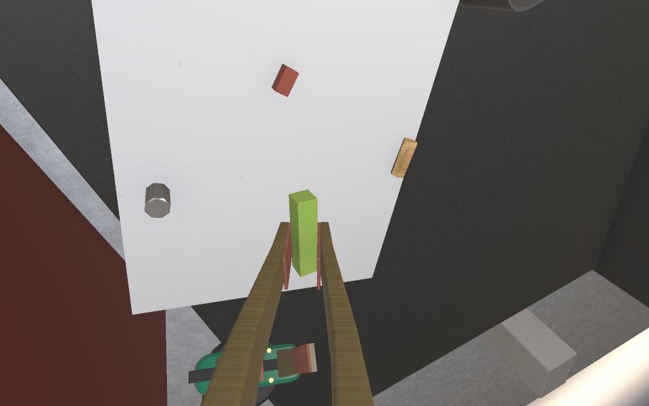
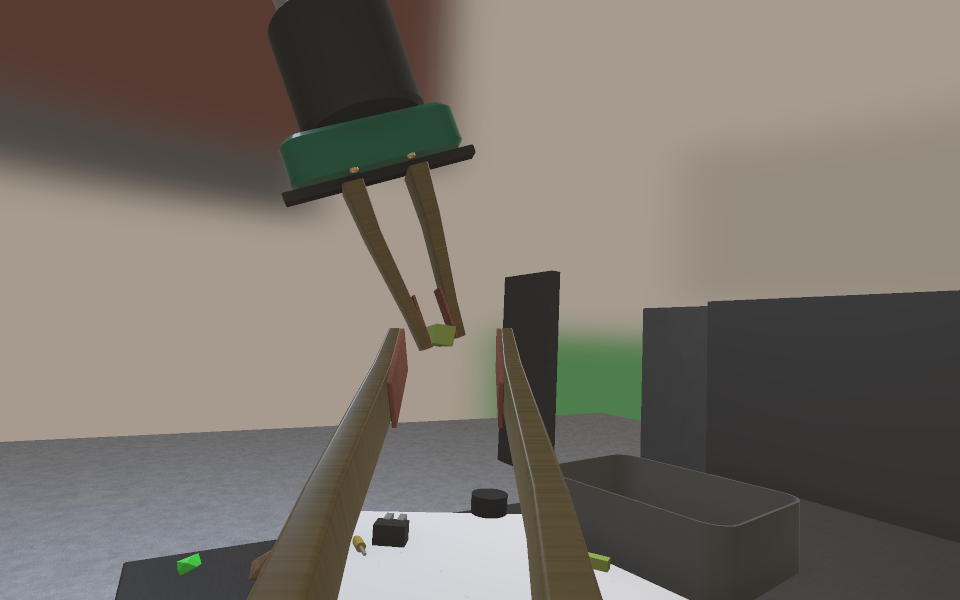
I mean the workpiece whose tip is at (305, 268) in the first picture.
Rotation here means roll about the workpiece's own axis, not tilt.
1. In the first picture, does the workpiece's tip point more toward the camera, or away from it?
away
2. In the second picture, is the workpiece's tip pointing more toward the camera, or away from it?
toward
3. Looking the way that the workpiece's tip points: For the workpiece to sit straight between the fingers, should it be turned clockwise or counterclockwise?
clockwise
